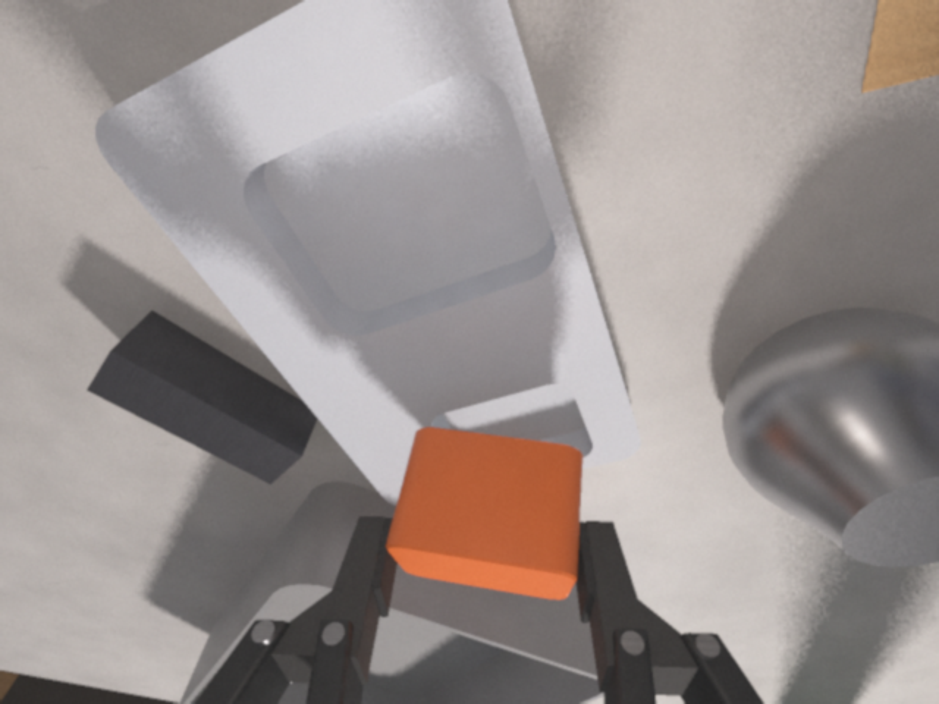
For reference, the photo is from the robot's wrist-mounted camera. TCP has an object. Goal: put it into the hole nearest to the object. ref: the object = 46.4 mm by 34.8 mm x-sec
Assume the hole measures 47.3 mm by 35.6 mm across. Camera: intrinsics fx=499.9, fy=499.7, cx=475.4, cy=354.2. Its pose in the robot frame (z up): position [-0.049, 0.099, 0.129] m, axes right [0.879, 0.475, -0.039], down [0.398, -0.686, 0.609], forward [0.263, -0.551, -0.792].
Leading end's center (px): (498, 460)
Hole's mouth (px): (512, 437)
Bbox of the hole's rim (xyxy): [424, 379, 597, 485]
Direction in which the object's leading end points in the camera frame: [0.17, -0.82, 0.55]
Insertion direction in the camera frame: [0.04, -0.61, 0.79]
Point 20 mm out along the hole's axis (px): (514, 487)
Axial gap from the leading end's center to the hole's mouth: 16.4 mm
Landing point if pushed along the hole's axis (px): (498, 420)
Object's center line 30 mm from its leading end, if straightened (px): (497, 554)
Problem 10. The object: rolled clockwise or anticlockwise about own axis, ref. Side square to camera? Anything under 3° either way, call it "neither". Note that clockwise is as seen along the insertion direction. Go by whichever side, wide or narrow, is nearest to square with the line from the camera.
Anticlockwise
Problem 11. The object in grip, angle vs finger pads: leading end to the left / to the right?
Right
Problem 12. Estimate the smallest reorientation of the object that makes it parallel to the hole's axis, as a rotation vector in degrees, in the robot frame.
[-19, -2, 0]
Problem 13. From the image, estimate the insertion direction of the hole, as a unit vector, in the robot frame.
[0.00, 0.00, -1.00]
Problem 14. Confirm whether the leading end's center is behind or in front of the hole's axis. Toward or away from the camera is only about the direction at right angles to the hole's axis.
In front
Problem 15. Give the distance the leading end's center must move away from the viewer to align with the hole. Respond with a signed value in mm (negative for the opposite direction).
7.9
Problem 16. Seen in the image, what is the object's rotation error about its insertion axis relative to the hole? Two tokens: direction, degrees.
clockwise 21
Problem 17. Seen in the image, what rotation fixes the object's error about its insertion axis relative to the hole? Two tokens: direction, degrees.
anticlockwise 21
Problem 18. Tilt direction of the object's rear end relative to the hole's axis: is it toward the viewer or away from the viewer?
Away
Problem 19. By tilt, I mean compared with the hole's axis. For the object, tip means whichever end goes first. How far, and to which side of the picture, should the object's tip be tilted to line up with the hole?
8° to the left
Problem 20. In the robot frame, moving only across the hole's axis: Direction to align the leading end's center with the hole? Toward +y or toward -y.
-y
